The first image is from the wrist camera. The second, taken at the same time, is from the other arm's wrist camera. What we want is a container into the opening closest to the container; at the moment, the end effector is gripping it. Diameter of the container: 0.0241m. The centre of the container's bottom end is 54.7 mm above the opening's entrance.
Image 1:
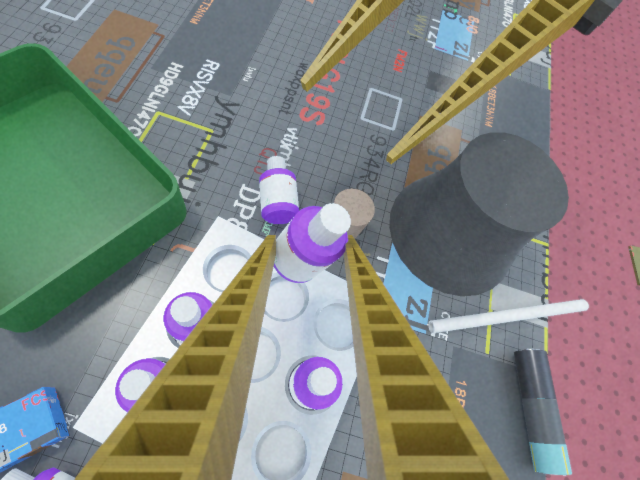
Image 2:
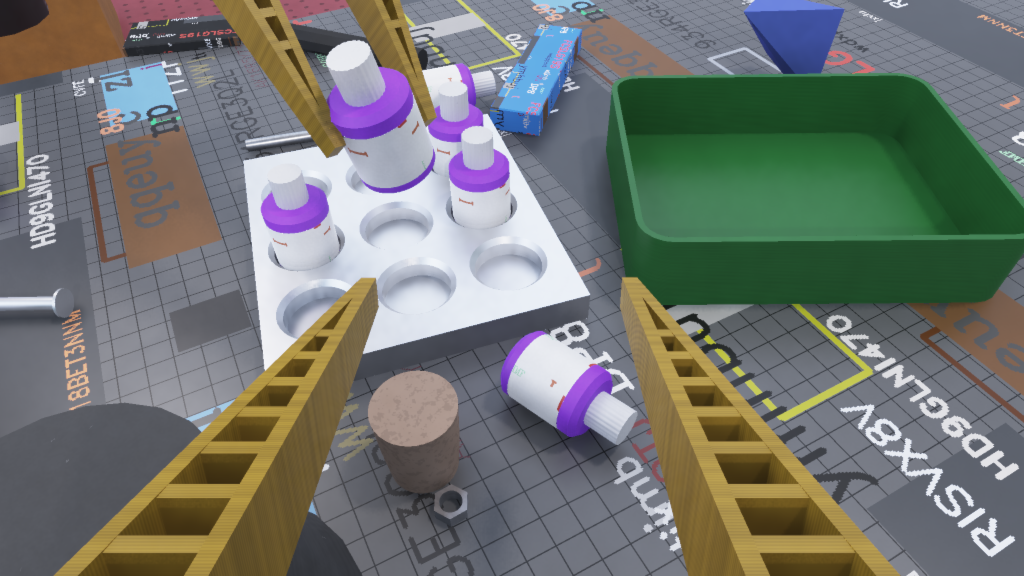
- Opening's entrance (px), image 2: [416, 284]
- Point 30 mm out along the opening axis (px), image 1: [288, 280]
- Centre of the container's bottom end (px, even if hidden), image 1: [295, 258]
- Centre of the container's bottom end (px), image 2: [399, 168]
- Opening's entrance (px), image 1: [283, 296]
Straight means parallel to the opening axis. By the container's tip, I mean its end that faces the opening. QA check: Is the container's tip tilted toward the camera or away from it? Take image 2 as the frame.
The tip is tilted 8° away from the camera.
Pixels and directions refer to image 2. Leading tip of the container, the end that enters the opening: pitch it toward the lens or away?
Toward the lens
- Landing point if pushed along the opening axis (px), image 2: [419, 289]
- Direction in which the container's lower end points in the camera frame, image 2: [0.17, 0.54, 0.82]
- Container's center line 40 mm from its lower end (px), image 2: [351, 63]
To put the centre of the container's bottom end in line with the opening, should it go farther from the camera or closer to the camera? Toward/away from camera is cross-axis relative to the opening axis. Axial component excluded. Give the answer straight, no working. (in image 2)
Farther
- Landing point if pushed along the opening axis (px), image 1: [285, 291]
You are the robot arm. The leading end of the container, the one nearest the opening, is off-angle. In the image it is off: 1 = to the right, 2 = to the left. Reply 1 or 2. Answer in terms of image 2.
1
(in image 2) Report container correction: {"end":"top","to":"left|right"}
{"end":"top","to":"right"}
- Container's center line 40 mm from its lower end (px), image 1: [332, 221]
